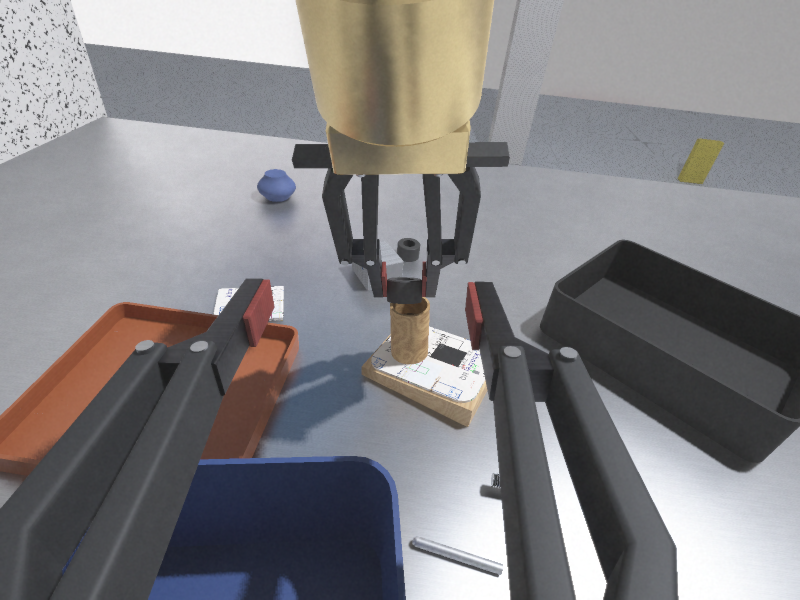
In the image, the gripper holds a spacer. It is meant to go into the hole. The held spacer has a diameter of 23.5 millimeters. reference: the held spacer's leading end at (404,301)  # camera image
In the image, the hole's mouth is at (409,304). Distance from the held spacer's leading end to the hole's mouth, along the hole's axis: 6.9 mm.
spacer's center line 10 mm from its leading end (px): (404,286)
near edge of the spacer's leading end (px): (404,304)
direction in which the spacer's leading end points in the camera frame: [-0.02, 0.99, 0.17]
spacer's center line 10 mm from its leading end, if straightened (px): (404,288)
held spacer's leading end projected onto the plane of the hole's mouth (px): (404,309)
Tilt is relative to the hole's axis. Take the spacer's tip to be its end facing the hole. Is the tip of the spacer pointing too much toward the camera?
Yes
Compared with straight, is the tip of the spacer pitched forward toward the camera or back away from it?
The tip is pitched forward toward the camera.
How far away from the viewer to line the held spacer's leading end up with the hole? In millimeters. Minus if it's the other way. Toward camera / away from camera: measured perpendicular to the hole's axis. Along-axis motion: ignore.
+5.6
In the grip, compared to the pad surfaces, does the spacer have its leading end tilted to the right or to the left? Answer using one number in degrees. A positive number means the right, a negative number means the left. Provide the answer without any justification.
-1
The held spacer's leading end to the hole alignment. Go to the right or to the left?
right
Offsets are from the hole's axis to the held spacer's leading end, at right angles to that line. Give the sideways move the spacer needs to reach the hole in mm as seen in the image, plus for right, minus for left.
+3.9 mm
